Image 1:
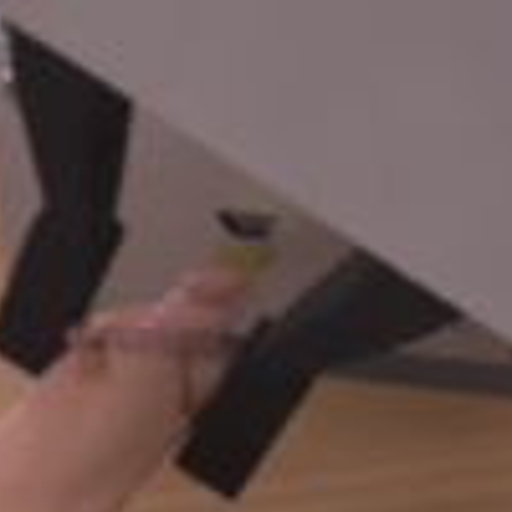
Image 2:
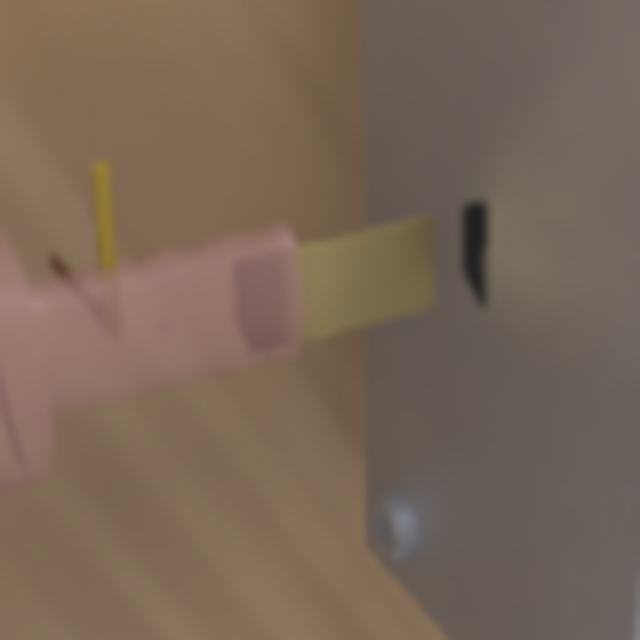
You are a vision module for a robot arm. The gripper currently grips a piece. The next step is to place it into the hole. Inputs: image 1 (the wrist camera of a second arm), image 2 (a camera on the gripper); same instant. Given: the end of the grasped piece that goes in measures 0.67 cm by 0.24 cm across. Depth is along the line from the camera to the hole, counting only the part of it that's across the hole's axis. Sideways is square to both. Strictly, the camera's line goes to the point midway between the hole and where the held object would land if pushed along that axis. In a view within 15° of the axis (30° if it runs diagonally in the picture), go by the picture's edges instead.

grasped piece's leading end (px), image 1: [251, 253]
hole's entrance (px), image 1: [247, 225]
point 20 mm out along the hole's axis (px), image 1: [183, 294]
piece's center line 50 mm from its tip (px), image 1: [72, 450]
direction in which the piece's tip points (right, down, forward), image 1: [0.38, -0.53, 0.76]
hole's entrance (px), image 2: [474, 247]
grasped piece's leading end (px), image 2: [425, 255]
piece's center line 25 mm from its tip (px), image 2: [64, 344]
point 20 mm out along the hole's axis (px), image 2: [189, 320]
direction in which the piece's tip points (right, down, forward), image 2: [0.95, -0.25, 0.20]
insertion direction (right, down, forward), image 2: [0.95, -0.25, 0.19]
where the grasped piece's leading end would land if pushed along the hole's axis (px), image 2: [453, 247]
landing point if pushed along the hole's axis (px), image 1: [257, 246]

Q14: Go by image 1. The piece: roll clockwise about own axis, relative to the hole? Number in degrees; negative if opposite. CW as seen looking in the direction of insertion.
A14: 0

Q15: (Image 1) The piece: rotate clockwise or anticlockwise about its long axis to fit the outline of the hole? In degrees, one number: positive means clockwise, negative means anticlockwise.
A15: 0

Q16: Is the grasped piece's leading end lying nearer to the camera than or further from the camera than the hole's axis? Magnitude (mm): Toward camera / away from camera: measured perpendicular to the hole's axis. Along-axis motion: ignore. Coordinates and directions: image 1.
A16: further, 1.2 mm

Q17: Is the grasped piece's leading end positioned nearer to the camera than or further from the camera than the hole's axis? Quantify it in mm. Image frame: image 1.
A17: further, 1.2 mm

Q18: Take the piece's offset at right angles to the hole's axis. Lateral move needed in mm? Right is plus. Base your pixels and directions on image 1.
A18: -2.6 mm

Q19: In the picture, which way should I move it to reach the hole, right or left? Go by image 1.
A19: left
